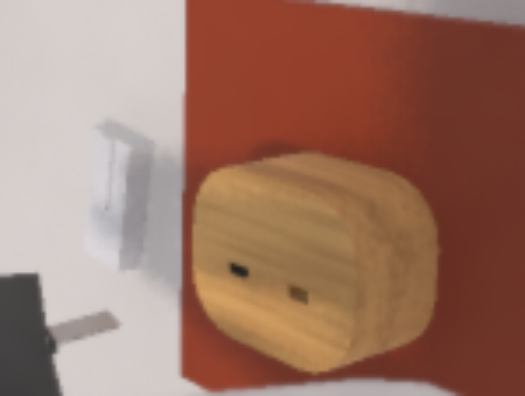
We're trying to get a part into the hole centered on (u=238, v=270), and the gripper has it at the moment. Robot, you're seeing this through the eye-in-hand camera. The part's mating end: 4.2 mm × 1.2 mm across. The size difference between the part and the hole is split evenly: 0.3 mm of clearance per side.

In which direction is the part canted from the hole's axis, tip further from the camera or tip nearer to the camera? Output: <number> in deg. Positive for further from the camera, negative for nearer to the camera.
-5
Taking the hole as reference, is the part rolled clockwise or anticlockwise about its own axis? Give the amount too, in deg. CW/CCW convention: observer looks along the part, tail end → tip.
Can't tell exactly from this view: somewhere between 37° clockwise and 13° anticlockwise. I'd look again from closer, or from another side.
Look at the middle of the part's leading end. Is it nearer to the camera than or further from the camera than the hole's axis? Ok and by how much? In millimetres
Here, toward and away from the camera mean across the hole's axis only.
further, 5.0 mm
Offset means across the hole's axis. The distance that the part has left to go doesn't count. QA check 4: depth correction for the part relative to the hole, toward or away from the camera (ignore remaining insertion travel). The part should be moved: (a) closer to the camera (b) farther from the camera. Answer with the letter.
a
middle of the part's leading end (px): [114, 319]
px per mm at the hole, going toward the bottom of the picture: 6.0
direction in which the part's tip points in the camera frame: [0.85, -0.17, 0.49]
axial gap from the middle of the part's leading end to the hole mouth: 23.3 mm
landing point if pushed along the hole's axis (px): [224, 289]
